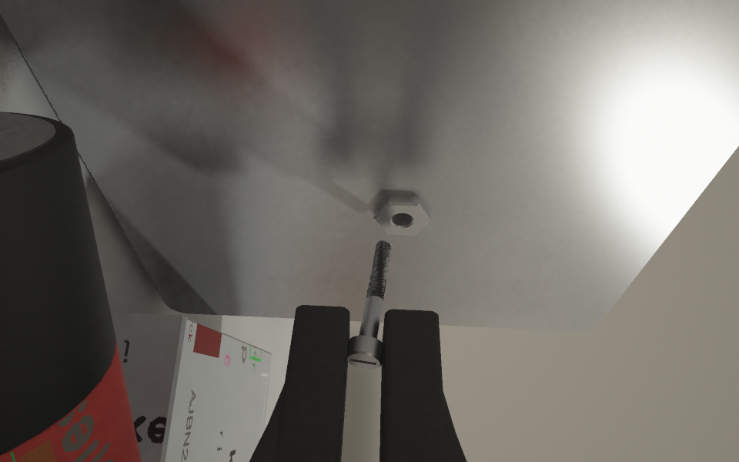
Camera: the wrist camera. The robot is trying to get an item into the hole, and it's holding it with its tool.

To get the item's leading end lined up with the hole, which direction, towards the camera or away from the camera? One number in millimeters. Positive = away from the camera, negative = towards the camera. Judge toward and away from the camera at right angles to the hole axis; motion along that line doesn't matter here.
-3.4
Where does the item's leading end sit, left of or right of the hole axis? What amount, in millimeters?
3.1 mm left
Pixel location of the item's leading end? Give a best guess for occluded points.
[384, 245]
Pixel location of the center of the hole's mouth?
[402, 220]
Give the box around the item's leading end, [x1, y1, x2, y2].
[376, 239, 392, 250]
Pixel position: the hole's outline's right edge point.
[412, 220]
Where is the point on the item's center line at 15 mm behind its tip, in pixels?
[371, 317]
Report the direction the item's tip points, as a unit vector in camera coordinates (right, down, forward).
[0.16, -0.75, 0.64]
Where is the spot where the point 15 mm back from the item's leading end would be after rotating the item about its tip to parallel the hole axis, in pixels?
[382, 319]
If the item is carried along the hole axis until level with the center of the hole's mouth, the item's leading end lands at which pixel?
[384, 232]
